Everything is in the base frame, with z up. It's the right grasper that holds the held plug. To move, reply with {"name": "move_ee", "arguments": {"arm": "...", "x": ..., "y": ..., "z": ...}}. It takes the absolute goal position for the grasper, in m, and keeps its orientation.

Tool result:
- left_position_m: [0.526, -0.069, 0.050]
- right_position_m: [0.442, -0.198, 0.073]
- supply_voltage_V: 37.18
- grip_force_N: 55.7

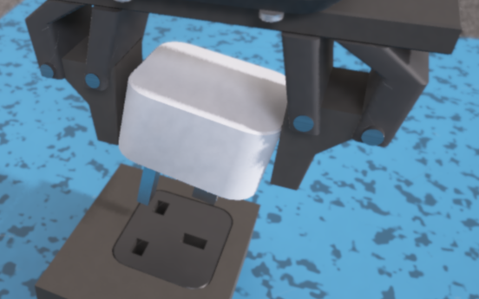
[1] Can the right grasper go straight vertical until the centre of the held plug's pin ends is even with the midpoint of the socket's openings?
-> {"name": "move_ee", "arguments": {"arm": "right", "x": 0.442, "y": -0.198, "z": 0.052}}
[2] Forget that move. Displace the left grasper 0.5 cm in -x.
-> {"name": "move_ee", "arguments": {"arm": "left", "x": 0.521, "y": -0.069, "z": 0.050}}
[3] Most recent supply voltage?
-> 37.18 V
